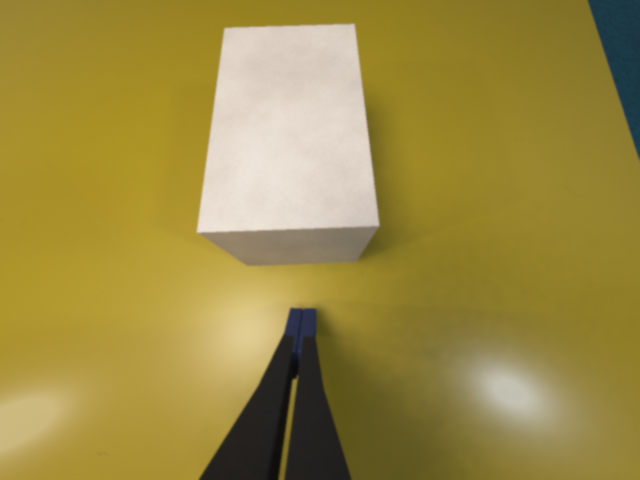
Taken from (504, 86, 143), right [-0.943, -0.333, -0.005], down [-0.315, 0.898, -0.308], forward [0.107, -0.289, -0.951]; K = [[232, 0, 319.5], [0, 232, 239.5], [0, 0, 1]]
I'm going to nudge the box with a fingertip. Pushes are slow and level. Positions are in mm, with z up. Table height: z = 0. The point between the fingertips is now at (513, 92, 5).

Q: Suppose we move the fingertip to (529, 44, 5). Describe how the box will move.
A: It slides along with almost no turn.

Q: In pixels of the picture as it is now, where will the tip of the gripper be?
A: (305, 234)

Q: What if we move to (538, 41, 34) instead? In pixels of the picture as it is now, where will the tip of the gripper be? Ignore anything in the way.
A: (288, 205)

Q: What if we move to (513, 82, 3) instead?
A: (308, 302)

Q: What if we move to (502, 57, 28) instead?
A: (342, 260)

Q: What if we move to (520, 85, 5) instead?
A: (294, 303)
